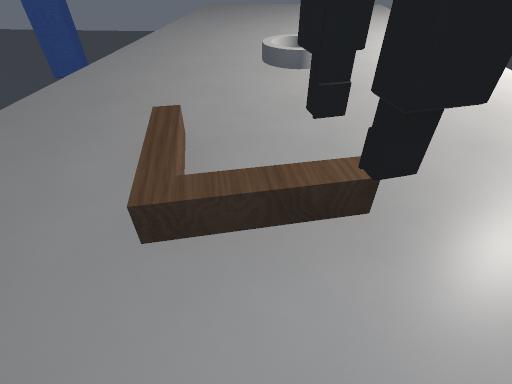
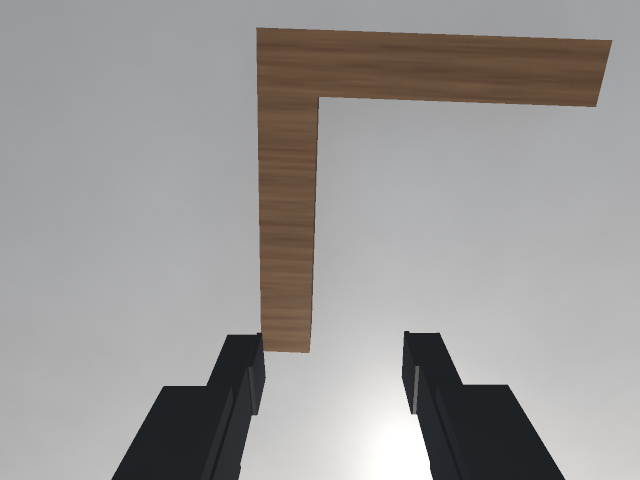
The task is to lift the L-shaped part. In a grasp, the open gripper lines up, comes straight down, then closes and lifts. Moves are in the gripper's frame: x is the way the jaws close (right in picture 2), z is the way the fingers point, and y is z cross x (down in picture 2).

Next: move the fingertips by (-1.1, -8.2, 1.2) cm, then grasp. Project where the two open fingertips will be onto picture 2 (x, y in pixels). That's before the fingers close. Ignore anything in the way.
(225, 155) and (377, 152)

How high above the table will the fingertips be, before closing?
2.0 cm

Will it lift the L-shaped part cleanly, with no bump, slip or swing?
Yes
